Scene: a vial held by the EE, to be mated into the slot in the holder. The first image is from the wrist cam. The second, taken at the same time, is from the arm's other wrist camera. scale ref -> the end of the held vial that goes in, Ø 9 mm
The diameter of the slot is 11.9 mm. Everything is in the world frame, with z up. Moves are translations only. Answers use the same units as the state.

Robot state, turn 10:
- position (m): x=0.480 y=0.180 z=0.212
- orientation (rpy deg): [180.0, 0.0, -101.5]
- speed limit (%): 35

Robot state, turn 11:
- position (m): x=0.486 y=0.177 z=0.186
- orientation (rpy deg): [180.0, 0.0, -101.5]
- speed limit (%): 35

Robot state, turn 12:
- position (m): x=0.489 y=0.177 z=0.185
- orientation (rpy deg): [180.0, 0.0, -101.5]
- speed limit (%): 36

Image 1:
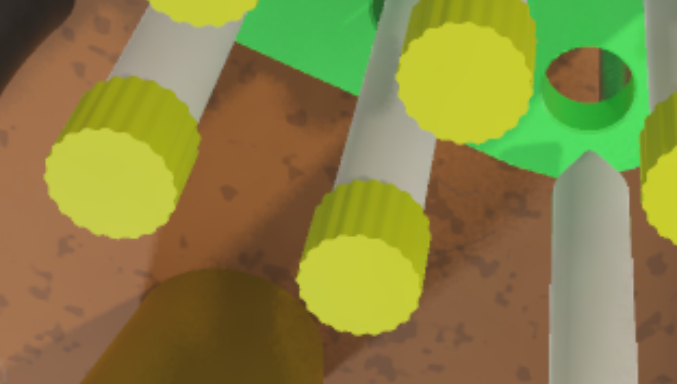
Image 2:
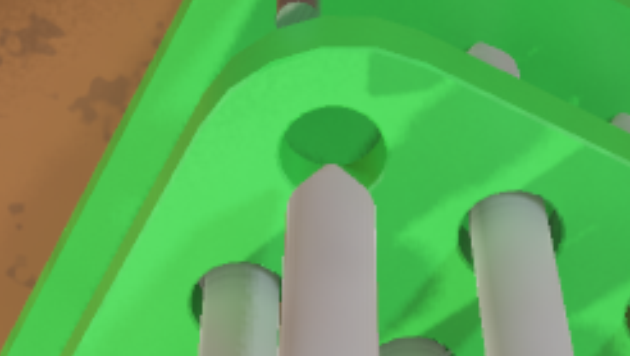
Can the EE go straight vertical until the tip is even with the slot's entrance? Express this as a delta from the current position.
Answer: x=0.000 y=0.000 z=-0.010
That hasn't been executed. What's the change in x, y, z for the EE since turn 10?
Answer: x=0.009 y=-0.003 z=-0.027
